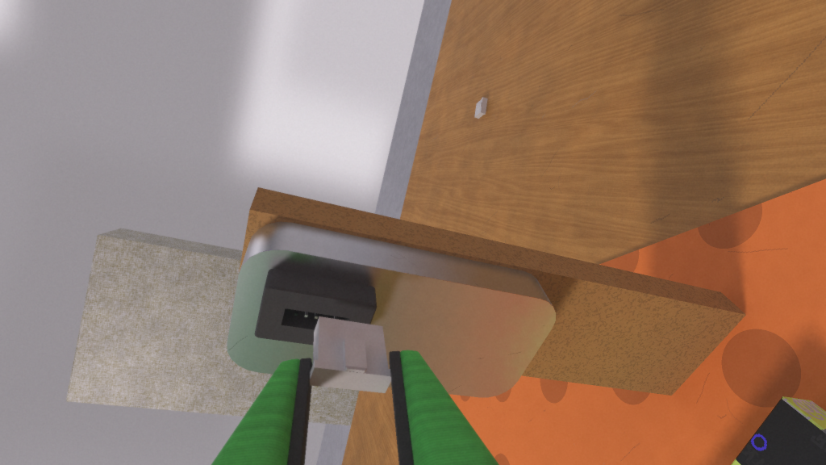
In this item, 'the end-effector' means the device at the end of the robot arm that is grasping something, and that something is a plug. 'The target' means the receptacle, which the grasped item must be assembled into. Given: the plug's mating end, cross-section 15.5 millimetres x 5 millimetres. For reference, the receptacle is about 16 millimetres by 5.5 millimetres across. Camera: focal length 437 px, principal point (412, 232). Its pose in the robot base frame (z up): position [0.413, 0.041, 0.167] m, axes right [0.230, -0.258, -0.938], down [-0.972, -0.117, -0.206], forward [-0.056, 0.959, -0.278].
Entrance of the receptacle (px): (315, 321)
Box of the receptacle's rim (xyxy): [281, 308, 349, 334]
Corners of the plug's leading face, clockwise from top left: (319, 315), (382, 325), (376, 339), (314, 330)
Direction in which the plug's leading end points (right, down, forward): [-0.16, -0.54, 0.83]
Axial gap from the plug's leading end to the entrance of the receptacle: 5.2 mm
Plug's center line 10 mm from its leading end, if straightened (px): (349, 360)
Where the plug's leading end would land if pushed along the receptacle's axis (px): (348, 313)
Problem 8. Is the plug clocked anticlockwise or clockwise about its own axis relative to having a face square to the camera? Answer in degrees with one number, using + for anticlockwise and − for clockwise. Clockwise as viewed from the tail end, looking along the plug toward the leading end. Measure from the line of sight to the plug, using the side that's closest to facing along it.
-18.1
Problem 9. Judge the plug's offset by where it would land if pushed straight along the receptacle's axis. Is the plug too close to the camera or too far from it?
Too close
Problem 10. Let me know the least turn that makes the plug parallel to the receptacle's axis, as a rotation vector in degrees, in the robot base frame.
[-2, 1, 0]
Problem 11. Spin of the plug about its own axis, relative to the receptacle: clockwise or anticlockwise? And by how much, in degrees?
Clockwise, 1.7 degrees
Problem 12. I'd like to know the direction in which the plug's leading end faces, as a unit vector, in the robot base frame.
[0.44, 0.90, 0.03]
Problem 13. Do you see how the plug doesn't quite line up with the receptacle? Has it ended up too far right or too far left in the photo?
It's ended up too far right.
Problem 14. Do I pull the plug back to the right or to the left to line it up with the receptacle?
left
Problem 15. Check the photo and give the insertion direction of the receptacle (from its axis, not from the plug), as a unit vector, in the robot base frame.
[0.44, 0.90, 0.00]
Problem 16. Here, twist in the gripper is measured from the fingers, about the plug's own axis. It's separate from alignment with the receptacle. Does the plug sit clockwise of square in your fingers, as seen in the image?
Yes
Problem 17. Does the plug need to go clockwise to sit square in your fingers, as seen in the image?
No
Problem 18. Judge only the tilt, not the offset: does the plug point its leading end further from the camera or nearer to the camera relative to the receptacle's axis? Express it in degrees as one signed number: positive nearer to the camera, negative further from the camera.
0.7
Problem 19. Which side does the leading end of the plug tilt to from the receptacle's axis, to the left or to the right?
Left
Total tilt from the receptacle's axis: 1.8 degrees
